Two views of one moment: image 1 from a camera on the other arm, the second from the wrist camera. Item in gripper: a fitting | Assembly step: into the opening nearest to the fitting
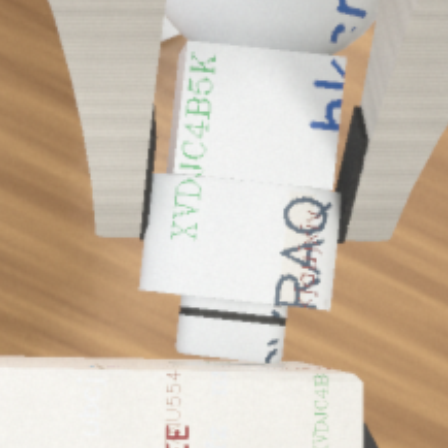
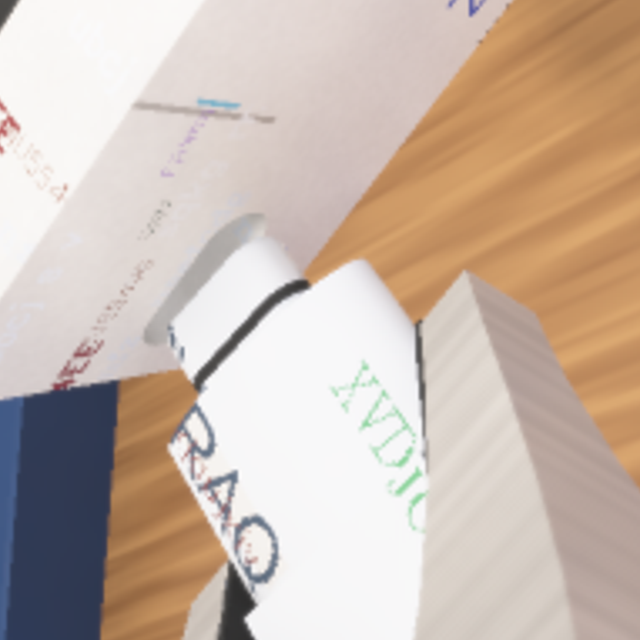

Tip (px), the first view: [228, 357]
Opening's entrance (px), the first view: [227, 364]
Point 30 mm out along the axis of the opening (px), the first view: [230, 133]
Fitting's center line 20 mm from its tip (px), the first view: [244, 205]
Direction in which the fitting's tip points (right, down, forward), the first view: [-0.11, 0.99, -0.01]
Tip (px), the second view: [220, 288]
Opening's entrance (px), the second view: [205, 280]
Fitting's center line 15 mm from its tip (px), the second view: [315, 434]
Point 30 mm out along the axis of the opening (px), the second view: [436, 577]
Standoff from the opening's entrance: 0.8 mm
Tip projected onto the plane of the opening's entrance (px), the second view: [215, 281]
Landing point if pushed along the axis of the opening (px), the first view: [228, 363]

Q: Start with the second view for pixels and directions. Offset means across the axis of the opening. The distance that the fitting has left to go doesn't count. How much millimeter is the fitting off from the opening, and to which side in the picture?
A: 0.6 mm to the right

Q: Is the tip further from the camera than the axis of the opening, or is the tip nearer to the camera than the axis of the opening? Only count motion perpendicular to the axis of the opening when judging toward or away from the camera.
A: Further

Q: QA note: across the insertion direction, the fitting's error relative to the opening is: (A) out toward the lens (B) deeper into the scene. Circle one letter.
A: B

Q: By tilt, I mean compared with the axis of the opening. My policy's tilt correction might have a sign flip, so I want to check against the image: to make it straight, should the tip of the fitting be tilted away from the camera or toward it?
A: The tip should be tilted away from the camera.

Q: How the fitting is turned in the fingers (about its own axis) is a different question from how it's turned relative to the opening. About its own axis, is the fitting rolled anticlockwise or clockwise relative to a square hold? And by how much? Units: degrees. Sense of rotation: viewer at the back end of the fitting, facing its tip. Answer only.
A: 0 degrees

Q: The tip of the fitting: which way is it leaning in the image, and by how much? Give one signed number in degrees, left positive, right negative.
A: -5°

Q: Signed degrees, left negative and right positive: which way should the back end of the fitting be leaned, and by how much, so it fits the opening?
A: +5°
